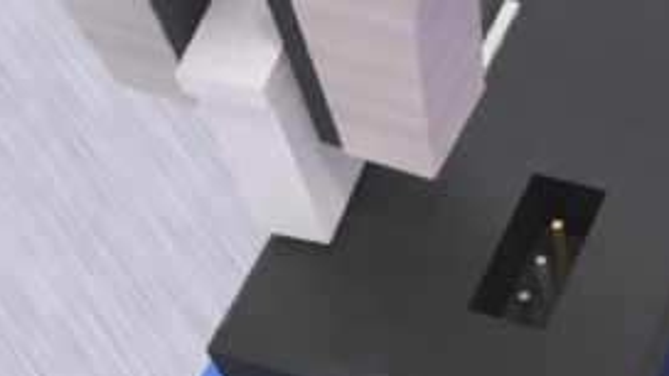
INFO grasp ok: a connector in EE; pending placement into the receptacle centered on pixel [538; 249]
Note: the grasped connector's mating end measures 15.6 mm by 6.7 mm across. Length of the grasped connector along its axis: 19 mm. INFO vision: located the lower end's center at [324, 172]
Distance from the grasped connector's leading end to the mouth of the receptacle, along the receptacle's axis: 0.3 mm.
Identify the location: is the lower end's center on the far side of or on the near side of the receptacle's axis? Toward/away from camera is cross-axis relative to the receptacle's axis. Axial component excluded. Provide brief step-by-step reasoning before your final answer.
Lower end at [324, 172], receptacle at [538, 249]
Gap along the axis ≈ 0.3 mm
Pushed straight in, it lands at [325, 175]
Its miss has a component of 122.6 px to the far side
Scale that way ≈ 8.67 px/mm
Offset = 122.6 / 8.67 = 14.1 mm
Answer: Far side
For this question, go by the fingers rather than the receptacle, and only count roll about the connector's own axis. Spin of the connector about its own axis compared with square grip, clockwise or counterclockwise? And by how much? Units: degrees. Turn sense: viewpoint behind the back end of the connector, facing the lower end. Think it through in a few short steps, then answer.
Across its lower end, its midline runs from [290, 166] to [358, 179]
Square in the fingers, that would run from [291, 163] to [357, 182]
So it's rolled about 7° counterclockwise
Answer: Counterclockwise, 7 degrees
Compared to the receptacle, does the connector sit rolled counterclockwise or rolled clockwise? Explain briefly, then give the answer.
Across its lower end, its midline runs from [290, 166] to [358, 179]
Matched to the receptacle, that would run from [291, 164] to [357, 181]
So it's rolled about 5° counterclockwise
Answer: Counterclockwise
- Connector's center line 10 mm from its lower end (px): [292, 90]
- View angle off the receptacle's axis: 40 degrees
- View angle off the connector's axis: 44 degrees
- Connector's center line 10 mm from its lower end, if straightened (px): [293, 90]
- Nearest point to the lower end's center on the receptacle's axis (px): [538, 247]
